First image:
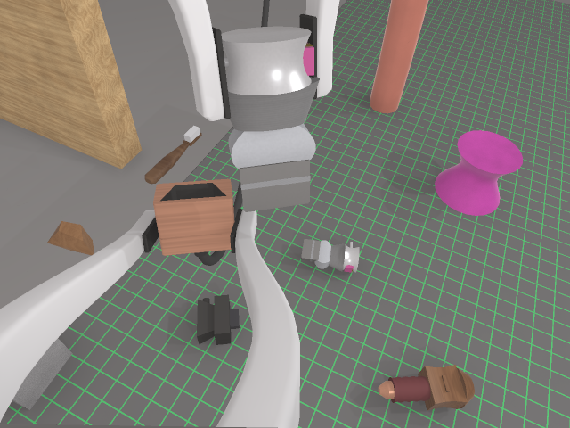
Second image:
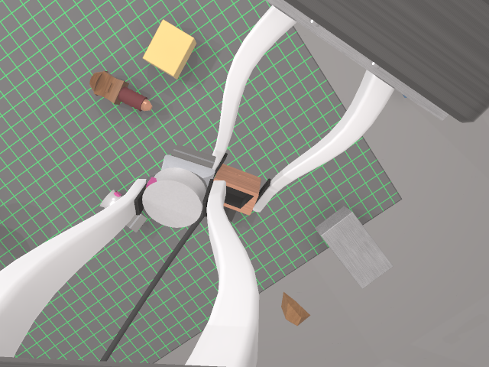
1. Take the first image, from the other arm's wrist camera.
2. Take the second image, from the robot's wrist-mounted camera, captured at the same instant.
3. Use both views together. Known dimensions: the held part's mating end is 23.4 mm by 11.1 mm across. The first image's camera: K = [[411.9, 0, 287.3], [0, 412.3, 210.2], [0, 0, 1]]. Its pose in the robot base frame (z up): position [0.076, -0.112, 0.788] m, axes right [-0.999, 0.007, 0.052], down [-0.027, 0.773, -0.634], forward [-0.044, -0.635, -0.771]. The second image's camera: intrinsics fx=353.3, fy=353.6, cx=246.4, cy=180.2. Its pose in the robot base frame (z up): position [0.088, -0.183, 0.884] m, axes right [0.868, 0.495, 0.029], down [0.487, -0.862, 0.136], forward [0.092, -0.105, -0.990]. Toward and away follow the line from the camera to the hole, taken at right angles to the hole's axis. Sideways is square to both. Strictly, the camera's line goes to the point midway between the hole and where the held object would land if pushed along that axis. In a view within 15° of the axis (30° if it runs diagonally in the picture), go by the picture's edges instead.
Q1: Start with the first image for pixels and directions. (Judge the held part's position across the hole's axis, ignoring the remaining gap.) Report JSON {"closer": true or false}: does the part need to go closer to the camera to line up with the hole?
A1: {"closer": false}
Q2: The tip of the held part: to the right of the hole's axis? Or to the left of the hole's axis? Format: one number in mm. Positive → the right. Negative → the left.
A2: 29.6
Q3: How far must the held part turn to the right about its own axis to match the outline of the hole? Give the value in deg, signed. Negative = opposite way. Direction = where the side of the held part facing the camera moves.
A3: -1
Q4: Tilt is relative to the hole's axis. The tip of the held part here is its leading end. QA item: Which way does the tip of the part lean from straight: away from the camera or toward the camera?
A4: The tip leans 2° away from the camera.
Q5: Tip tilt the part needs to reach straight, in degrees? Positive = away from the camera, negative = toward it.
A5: -2°
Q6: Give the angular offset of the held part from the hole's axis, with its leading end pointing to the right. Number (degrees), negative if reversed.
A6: 3
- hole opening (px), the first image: (193,190)
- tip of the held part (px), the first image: (274,200)
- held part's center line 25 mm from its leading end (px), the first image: (270,134)
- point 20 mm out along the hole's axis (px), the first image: (187,142)
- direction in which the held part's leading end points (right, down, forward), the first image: [0.03, 0.84, 0.55]
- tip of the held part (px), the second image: (194,158)
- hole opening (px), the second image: (232,197)
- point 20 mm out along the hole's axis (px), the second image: (227,213)
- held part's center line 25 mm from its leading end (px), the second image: (186,176)
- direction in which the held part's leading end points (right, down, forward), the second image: [0.05, -0.43, 0.90]
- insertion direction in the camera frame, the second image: [0.11, -0.43, 0.90]
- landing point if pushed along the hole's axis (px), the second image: (196,156)
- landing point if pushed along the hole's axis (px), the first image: (274,207)
